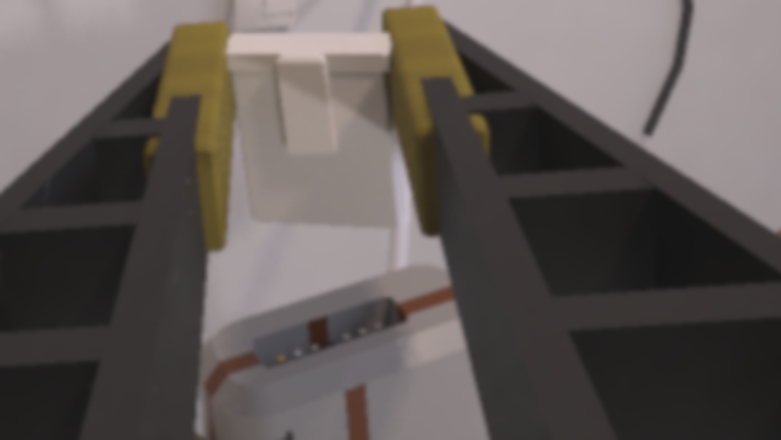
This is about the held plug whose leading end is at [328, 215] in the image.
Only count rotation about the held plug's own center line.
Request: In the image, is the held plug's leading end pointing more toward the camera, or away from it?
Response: Away
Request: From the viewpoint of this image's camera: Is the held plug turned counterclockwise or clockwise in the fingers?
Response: Clockwise
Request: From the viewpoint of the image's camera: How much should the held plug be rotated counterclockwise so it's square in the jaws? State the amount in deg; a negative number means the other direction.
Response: 15.1
